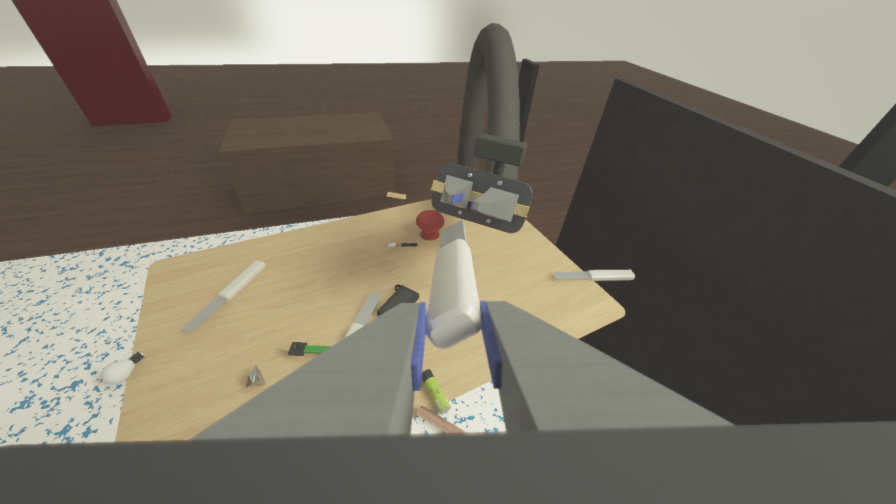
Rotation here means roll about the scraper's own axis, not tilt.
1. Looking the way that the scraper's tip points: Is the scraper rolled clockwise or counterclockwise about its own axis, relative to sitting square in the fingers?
Counterclockwise

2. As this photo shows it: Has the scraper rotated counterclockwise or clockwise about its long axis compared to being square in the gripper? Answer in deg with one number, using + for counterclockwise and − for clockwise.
30

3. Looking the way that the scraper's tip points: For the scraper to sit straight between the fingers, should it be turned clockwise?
Yes
